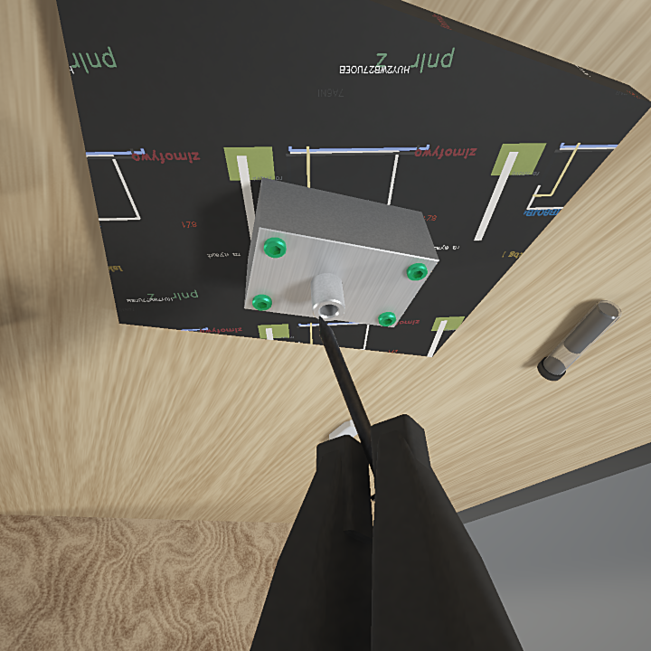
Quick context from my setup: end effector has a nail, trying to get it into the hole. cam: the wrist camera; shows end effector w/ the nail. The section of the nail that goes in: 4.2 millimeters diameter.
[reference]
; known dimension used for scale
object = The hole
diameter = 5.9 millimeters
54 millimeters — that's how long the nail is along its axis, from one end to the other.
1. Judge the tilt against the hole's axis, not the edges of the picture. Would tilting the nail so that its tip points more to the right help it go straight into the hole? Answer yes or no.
yes
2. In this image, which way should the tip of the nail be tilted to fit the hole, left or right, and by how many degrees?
Right, 14 degrees
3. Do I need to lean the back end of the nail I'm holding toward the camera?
Yes.
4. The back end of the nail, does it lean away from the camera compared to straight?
Yes
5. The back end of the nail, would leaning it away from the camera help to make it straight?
No
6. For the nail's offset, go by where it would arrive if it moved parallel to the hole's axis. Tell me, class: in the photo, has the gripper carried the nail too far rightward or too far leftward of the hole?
It has carried it too far leftward.
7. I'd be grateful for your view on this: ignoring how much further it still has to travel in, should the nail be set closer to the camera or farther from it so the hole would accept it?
farther
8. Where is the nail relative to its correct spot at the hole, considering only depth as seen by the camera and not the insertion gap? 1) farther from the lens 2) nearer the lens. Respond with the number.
2
